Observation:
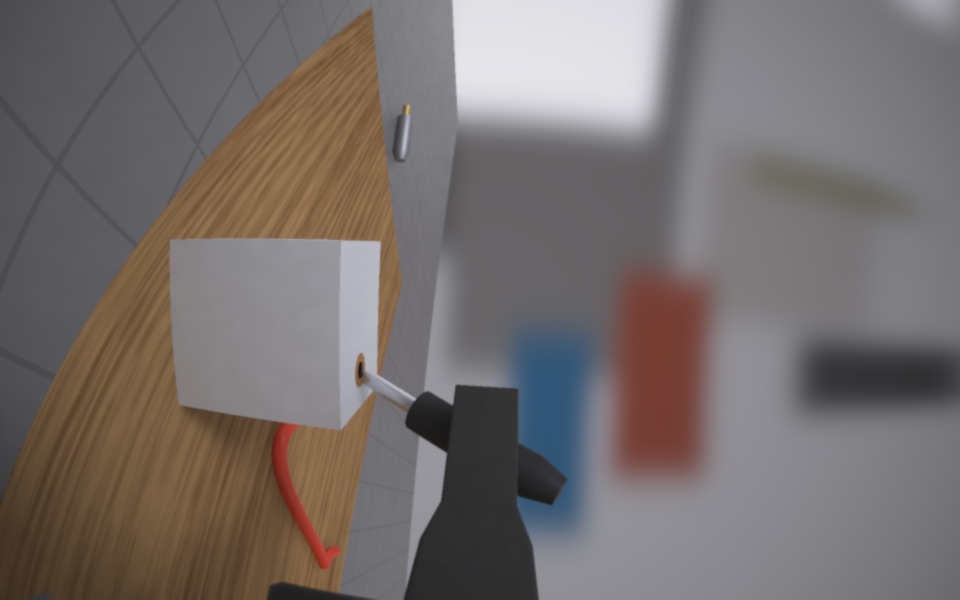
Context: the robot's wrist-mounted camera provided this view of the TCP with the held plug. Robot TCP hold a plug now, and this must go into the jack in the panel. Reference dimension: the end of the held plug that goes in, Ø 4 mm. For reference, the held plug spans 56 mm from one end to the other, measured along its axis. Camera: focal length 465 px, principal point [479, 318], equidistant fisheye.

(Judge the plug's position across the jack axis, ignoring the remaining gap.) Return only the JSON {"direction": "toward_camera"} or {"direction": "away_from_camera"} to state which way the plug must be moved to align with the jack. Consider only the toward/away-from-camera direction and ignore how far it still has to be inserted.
{"direction": "toward_camera"}
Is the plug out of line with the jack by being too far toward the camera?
No
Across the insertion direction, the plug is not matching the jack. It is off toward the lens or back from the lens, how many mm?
Back from the lens, 1.7 mm.
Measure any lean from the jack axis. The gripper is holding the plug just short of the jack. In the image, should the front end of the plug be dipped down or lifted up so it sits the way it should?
down
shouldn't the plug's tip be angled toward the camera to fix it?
yes
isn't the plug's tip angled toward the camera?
no
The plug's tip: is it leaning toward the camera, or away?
away
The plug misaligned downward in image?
Yes
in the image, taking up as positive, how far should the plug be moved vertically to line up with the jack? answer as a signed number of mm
+1.3 mm
